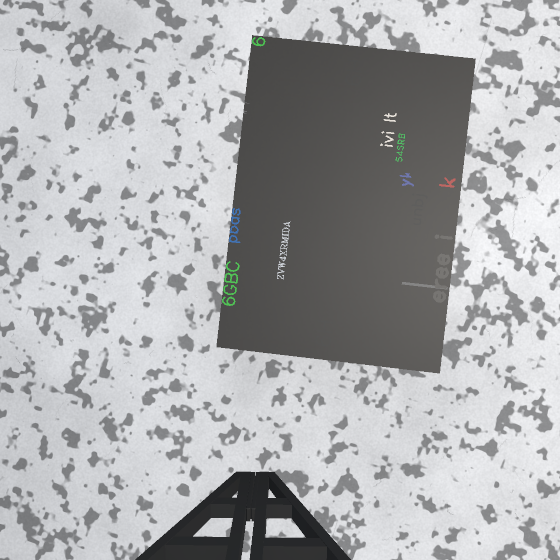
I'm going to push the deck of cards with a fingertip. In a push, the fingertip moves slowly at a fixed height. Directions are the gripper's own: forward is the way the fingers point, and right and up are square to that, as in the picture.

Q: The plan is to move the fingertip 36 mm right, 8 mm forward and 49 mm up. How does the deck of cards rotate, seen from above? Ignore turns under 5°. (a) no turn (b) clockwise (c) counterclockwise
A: c

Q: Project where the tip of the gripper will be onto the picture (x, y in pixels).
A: (375, 313)

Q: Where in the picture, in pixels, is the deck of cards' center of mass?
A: (341, 208)

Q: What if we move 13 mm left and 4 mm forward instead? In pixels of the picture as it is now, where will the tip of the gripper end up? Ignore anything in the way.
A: (214, 470)

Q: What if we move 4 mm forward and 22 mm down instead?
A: (257, 532)

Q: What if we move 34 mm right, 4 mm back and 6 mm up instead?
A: (369, 467)

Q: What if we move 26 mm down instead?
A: (256, 553)

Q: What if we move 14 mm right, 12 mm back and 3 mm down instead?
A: (301, 512)
